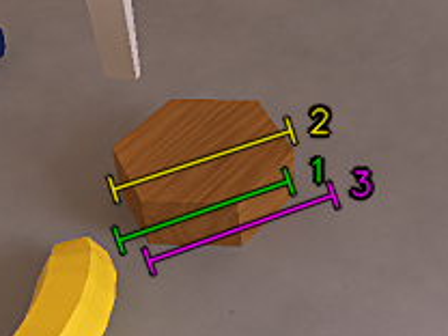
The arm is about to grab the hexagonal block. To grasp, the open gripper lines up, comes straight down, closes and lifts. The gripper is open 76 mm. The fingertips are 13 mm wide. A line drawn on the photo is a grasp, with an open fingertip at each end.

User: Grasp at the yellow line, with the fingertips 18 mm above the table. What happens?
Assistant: It's held firmly, and lifts cleanly.
